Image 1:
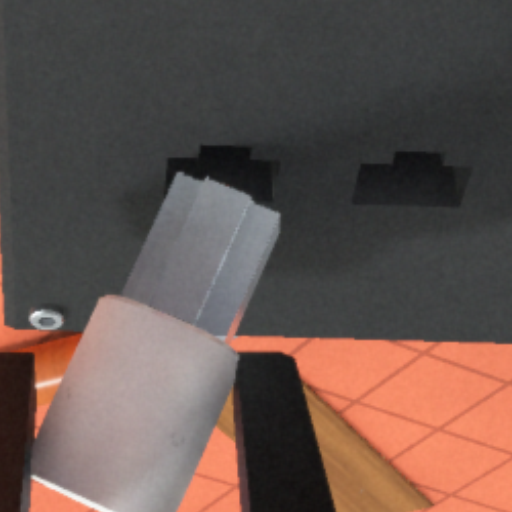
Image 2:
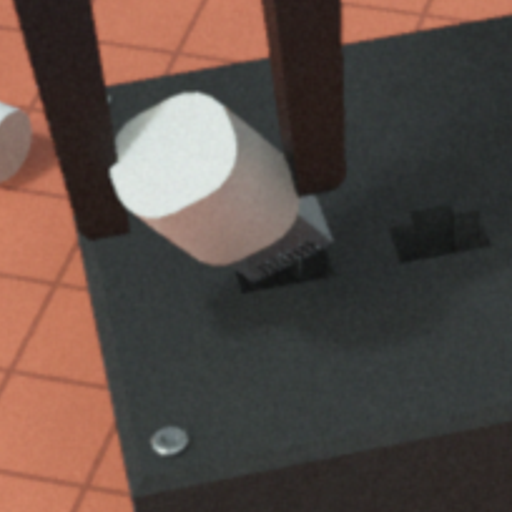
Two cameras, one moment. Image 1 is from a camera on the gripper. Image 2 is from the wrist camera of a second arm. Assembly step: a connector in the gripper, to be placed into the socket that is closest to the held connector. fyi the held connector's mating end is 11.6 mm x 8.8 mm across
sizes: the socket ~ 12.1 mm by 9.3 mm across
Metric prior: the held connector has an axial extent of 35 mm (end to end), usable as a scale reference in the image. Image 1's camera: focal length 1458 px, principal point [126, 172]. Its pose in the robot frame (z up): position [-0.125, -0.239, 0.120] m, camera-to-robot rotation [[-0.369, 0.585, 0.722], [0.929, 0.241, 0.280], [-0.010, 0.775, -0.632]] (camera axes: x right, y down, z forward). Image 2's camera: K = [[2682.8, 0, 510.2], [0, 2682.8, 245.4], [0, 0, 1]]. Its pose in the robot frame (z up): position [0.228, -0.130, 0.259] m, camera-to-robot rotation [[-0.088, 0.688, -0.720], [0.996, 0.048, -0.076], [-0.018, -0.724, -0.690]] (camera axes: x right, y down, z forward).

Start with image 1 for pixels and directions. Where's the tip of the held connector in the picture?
[230, 200]
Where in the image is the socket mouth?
[221, 179]
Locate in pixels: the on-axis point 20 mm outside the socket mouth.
[227, 336]
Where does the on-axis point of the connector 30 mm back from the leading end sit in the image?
[111, 462]
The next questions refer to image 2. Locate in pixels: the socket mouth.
[283, 266]
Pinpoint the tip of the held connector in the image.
[285, 240]
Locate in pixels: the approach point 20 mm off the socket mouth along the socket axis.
[270, 149]
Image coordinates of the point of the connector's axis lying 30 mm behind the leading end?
[188, 167]
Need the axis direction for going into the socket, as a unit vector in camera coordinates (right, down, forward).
[0.02, 0.72, 0.69]
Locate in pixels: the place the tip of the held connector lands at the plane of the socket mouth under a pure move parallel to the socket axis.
[287, 260]
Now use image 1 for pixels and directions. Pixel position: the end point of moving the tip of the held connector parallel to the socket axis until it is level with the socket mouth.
[229, 174]
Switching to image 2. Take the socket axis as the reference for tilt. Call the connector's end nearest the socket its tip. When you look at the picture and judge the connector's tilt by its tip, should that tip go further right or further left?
The tip should go further left.
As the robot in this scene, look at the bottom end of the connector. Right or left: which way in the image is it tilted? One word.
right
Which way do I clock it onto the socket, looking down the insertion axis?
Clockwise
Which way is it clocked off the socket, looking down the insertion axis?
Counterclockwise
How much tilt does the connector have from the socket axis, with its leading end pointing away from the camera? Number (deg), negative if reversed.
27
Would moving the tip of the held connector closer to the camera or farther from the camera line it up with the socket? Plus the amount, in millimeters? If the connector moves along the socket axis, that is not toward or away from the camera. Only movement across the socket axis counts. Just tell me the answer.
closer, 1.0 mm
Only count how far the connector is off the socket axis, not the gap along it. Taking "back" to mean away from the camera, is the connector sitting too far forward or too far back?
too far back
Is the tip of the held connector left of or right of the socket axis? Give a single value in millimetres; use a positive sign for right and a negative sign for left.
0.6
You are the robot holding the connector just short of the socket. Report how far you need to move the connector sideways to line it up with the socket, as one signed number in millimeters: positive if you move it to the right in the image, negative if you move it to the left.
-0.6 mm
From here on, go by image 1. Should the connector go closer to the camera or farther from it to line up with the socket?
Farther
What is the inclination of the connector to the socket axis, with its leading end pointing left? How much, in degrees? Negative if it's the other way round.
-26
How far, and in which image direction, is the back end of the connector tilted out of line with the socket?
26° to the left
